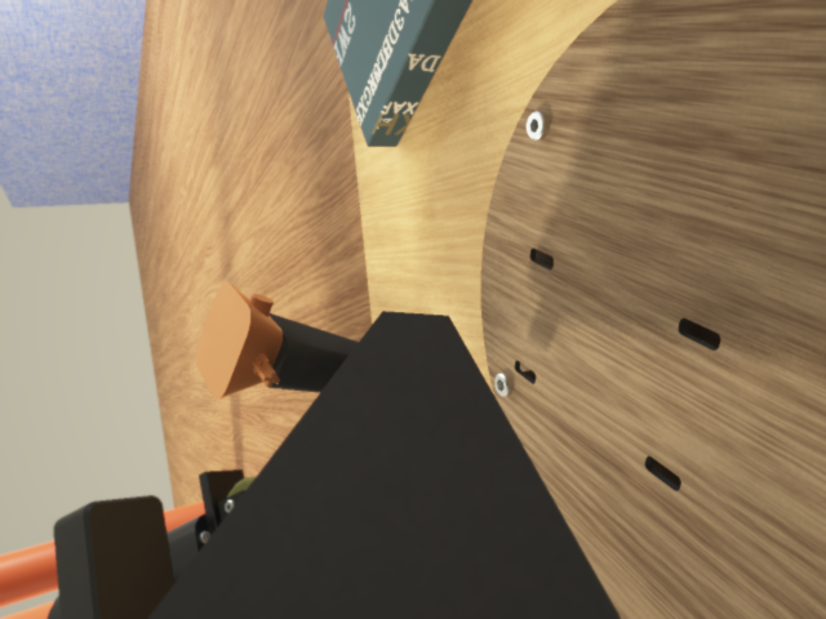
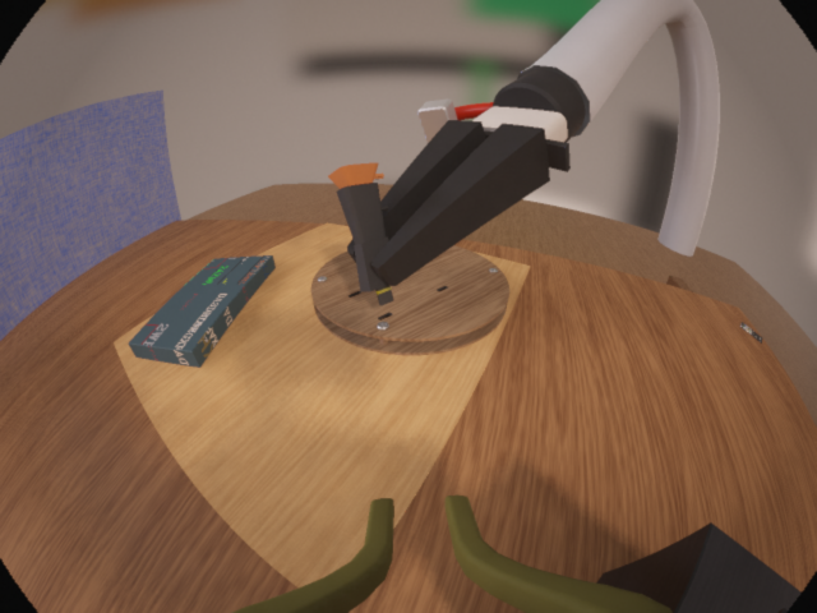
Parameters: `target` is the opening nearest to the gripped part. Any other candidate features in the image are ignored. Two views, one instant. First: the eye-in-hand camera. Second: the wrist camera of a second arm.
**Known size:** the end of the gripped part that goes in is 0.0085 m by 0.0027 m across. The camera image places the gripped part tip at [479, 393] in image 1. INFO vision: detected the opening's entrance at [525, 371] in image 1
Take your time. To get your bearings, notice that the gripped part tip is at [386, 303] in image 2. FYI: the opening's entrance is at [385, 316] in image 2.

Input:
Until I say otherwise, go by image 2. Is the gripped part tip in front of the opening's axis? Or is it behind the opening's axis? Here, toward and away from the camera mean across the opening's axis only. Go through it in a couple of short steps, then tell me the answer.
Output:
Image 2: tip at [386, 303], opening at [385, 316]
Image 1: tip at [479, 393], opening at [525, 371]
Let g be the gap along the axis, d the offset away from image 2's camera, and s the offset to the right in image 2
s ≈ 1.3 mm
In image 2 it looks 6.9 mm out along the axis: 0.82 g + 0.58 d = 6.9
In image 1 it looks 13.1 mm out along the axis: 0.81 g - 0.55 d - 0.2 s = 13.1
Solving: g = 12.5 mm, d = -5.8 mm
Answer: In front
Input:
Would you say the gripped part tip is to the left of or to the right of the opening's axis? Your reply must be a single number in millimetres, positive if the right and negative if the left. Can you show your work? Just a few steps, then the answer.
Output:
Tip at [386, 303], opening at [385, 316]
Gap along the axis ≈ 12.5 mm
Pushed straight in, it lands at [387, 322]
Its miss has a component of 2.3 px to the right
Scale that way ≈ 1.8 px/mm
Offset = 2.3 / 1.8 = 1.3 mm
Answer: 1.3
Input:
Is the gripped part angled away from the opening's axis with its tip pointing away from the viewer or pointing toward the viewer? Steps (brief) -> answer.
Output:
If it were straight, the gripped part would be seen about 57° from end-on
It's seen about 77° from end-on
Its rear end leans 77 - 57 = 20° away from the viewer, so its tip points toward the viewer
Answer: Toward
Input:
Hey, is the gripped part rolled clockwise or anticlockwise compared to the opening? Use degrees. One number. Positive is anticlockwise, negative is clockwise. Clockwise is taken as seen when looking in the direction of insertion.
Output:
1
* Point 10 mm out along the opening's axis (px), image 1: [494, 378]
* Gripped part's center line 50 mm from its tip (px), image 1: [315, 358]
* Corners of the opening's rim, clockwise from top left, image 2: [376, 318], [389, 311], [393, 314], [380, 320]
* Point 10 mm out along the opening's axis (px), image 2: [384, 301]
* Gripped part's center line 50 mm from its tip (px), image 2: [362, 209]
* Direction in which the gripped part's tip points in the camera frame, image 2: [0.23, 0.94, 0.27]
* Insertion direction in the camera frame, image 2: [-0.01, 0.82, 0.57]
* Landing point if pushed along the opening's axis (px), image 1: [517, 385]
